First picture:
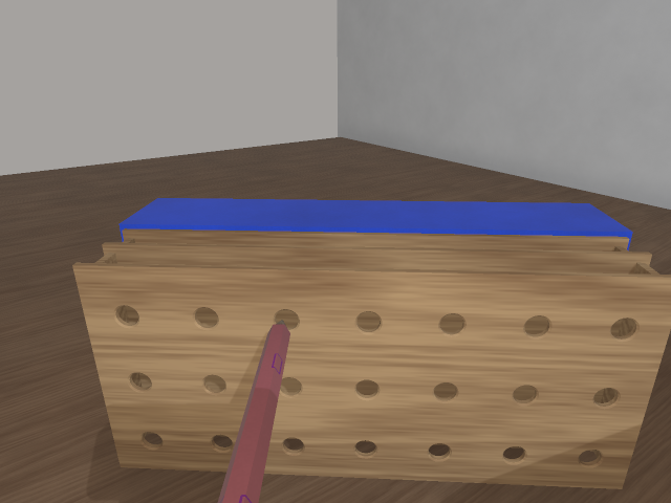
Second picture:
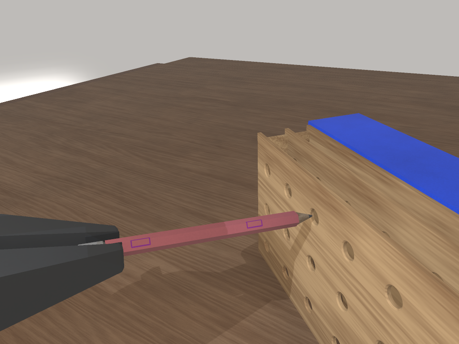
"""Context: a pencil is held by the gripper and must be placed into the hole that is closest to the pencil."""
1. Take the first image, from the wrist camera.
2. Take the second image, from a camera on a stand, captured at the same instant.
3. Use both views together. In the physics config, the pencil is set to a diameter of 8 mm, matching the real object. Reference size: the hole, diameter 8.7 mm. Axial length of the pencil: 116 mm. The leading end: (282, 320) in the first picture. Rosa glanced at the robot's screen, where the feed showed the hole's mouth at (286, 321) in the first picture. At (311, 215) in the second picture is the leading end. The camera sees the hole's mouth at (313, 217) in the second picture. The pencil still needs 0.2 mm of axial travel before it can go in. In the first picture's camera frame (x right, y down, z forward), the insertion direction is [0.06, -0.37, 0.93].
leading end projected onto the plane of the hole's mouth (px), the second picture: (312, 215)
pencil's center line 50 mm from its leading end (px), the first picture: (262, 400)
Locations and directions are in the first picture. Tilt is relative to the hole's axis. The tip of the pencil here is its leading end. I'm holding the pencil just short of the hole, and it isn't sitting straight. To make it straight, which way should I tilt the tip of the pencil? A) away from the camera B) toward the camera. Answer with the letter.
B
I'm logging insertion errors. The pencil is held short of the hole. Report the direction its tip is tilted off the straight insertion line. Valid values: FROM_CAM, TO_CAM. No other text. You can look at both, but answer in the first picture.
FROM_CAM
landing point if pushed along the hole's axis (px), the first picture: (282, 320)
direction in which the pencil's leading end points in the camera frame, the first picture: [-0.01, -0.27, 0.96]
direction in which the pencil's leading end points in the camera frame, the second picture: [0.93, -0.10, 0.36]
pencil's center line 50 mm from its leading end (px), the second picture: (223, 230)
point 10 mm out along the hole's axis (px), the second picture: (296, 221)
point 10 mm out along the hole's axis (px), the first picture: (281, 335)
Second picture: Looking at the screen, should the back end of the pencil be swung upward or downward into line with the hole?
downward
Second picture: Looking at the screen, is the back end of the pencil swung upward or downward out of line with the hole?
upward
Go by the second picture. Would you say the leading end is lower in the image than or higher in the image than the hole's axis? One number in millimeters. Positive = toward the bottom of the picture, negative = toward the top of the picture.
-1
